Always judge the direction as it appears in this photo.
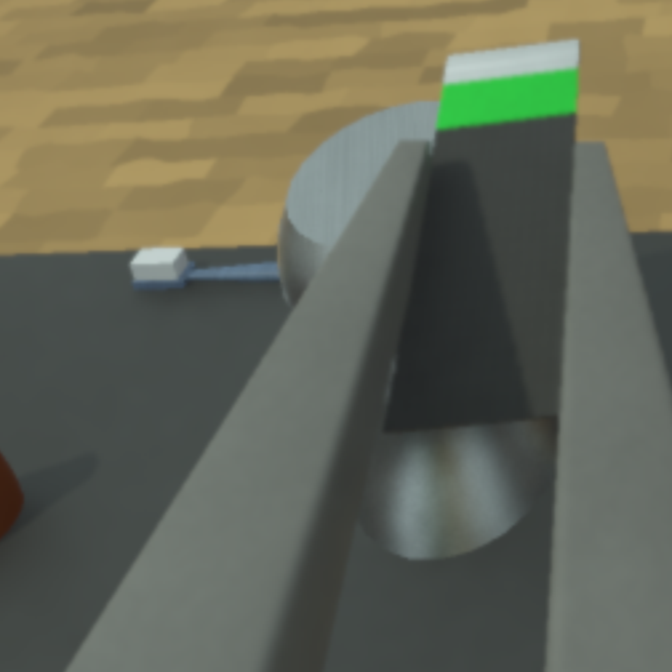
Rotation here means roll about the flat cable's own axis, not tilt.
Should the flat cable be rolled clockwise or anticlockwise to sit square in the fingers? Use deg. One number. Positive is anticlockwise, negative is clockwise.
-11.7
